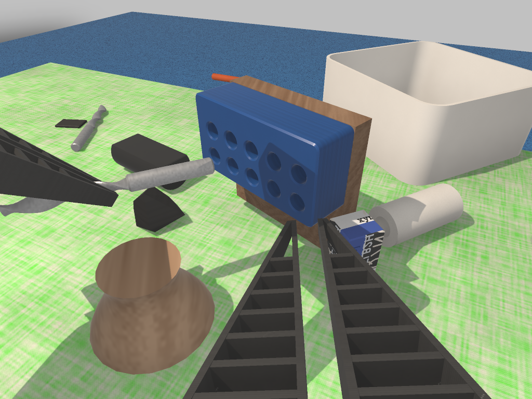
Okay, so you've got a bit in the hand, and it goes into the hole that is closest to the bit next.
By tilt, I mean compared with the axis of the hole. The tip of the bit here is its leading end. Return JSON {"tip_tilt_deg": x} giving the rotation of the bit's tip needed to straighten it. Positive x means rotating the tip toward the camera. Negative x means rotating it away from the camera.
{"tip_tilt_deg": -15}

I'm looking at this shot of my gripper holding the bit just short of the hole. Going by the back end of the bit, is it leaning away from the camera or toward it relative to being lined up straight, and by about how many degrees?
Away from the camera, 15°

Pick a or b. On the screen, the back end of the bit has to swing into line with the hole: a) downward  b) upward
a

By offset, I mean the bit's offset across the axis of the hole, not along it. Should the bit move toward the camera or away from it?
toward

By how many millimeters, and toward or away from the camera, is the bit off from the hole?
1.4 mm away from the camera.

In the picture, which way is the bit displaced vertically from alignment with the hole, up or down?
Up

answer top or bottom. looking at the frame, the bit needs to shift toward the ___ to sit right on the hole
bottom
